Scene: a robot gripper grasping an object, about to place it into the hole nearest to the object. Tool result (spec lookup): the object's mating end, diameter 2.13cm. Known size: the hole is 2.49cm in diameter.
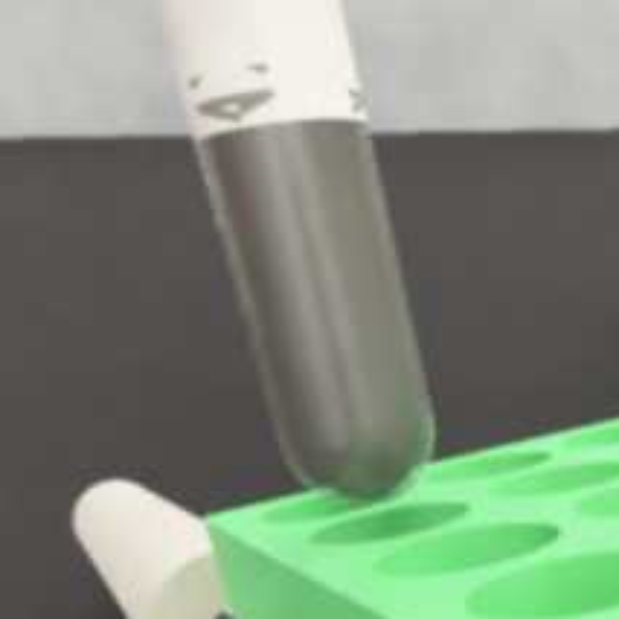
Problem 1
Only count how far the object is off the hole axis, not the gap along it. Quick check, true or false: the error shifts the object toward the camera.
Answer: True
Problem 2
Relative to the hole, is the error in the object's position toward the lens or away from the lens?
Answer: Toward the lens
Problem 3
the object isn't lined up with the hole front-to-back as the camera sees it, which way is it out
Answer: forward, toward the camera
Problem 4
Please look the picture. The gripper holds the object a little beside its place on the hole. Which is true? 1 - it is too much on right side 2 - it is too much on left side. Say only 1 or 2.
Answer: 2
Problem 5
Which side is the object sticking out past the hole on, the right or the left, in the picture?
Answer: left
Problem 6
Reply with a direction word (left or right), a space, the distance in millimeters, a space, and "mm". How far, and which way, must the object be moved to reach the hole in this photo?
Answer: right 1.4 mm
